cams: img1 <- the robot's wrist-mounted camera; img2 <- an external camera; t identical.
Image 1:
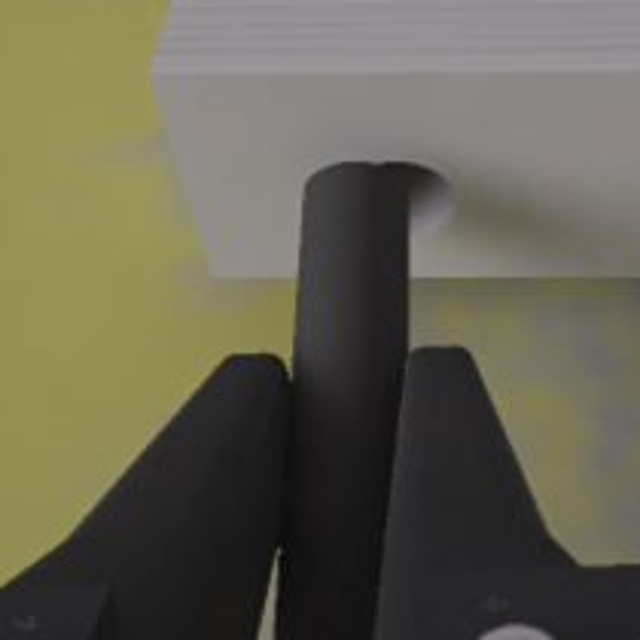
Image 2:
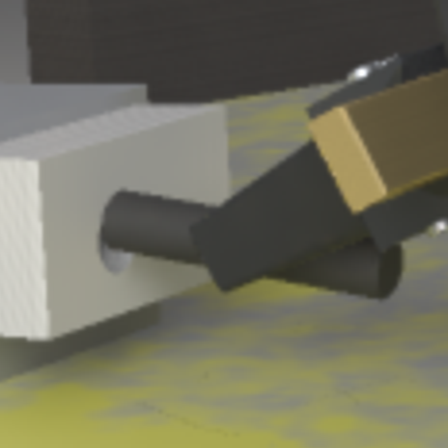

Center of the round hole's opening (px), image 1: (400, 200)
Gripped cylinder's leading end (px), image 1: (357, 187)
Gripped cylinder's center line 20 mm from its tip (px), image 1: (349, 383)
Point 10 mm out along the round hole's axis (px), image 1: (392, 282)
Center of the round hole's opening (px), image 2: (117, 240)
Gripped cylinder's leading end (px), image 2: (115, 219)
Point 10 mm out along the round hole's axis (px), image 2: (169, 243)
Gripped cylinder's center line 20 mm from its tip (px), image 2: (225, 239)
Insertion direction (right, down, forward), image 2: [-0.74, -0.08, 0.67]
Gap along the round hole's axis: 2.2 mm
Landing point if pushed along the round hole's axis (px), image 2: (103, 218)
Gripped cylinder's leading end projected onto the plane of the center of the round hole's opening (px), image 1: (359, 170)

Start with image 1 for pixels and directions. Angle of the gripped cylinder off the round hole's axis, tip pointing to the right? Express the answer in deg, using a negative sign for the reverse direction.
-4

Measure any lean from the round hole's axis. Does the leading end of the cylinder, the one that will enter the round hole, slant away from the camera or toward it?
toward

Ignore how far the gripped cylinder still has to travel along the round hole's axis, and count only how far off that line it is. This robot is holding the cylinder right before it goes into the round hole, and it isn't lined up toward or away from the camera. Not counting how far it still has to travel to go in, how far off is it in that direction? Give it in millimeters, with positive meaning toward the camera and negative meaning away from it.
+3.6 mm

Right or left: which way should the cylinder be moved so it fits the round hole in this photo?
right

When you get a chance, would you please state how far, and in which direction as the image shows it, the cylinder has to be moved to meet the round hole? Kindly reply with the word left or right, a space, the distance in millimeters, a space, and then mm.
right 4.2 mm
